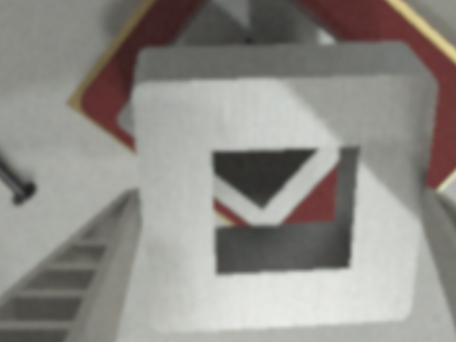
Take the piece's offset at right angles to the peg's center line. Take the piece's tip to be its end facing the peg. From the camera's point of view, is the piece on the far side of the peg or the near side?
The near side
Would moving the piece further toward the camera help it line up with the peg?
No
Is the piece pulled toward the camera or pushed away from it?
pulled
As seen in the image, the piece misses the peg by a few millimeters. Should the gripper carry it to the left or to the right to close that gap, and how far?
To the left, 4.0 mm
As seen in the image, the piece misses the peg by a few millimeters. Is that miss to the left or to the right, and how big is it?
To the right, 4.0 mm
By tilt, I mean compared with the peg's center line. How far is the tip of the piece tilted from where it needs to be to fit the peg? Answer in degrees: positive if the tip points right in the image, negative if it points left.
-4.1°
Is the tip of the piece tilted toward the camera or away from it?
toward
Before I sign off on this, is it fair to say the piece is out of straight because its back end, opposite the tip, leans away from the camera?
Yes
